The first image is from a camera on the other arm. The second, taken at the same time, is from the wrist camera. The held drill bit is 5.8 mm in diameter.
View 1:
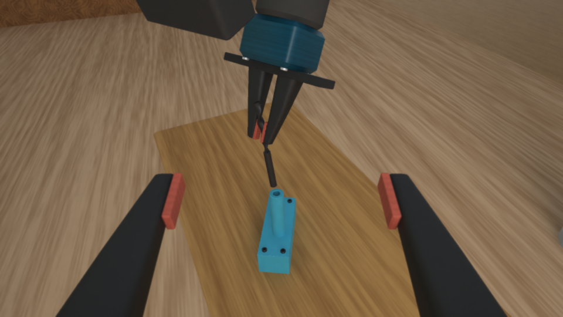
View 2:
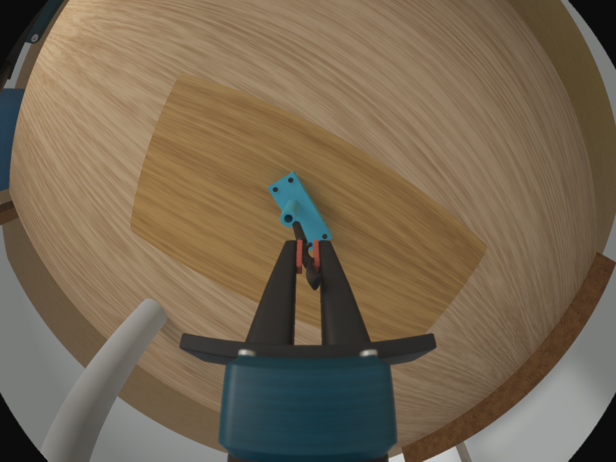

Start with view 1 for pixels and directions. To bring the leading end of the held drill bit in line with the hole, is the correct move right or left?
right
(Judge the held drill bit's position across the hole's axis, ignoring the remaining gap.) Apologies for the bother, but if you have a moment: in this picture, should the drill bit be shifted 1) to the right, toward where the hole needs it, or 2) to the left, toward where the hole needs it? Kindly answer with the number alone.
1
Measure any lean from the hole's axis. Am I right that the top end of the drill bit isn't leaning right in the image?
Yes
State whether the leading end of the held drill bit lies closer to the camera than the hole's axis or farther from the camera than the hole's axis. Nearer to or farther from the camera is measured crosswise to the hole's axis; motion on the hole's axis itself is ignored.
farther
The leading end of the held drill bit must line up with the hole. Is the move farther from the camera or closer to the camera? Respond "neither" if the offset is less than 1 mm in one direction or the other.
closer
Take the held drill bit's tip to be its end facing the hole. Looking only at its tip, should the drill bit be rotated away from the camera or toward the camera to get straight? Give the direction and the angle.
Away from the camera, 5°
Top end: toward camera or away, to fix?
toward
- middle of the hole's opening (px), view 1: (276, 193)
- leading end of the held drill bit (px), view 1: (273, 185)
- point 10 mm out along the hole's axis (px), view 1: (275, 184)
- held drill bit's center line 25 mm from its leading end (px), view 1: (268, 161)
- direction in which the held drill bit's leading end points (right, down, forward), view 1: [0.15, 0.83, 0.53]
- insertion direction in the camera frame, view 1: [0.04, 0.79, 0.61]
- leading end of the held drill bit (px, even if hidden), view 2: (296, 224)
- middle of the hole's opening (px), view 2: (288, 218)
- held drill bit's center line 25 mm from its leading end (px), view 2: (300, 236)
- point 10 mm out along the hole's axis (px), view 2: (287, 222)
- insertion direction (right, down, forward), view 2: [0.00, -0.30, 0.95]
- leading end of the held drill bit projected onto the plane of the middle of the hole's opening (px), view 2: (296, 223)
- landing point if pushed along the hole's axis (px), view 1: (273, 188)
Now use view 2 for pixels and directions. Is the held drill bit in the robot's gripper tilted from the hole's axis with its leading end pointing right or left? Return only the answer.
left
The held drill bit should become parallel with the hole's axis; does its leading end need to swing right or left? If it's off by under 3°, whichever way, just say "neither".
right
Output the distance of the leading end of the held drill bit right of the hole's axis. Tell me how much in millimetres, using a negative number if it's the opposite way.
6.3
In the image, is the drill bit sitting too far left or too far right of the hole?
Right
